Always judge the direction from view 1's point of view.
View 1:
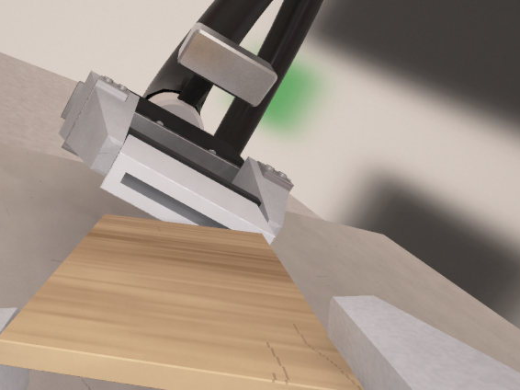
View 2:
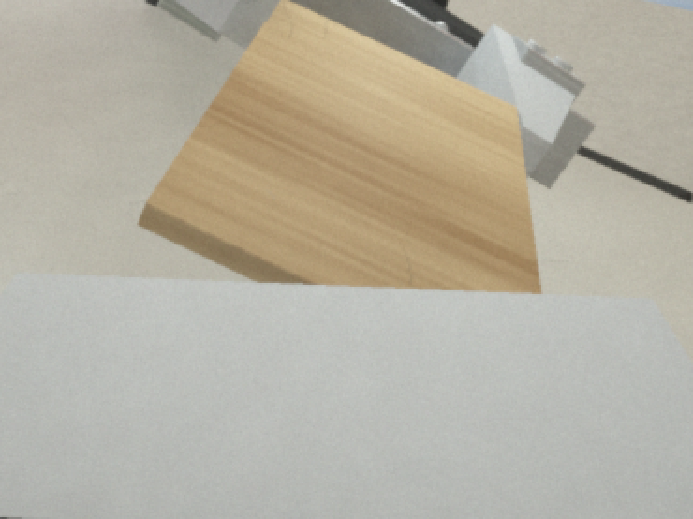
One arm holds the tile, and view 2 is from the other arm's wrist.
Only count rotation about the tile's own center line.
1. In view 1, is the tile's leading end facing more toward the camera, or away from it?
Away
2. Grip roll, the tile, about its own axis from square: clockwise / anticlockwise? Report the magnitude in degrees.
Clockwise, 8 degrees
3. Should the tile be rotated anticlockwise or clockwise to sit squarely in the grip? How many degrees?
Anticlockwise, 8 degrees
